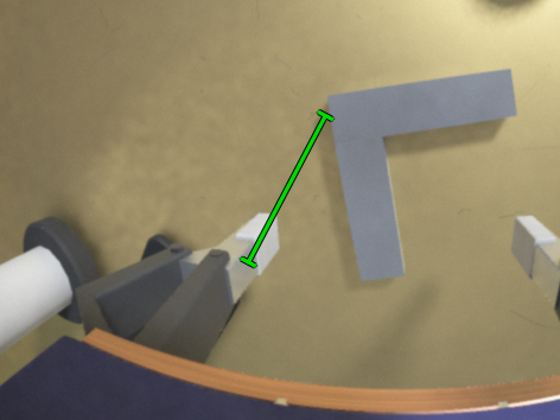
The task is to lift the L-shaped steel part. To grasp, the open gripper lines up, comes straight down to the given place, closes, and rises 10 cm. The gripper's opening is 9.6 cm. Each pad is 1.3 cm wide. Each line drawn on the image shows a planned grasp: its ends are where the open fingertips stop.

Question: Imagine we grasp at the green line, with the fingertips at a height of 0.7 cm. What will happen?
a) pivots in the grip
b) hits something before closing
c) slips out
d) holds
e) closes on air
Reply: b
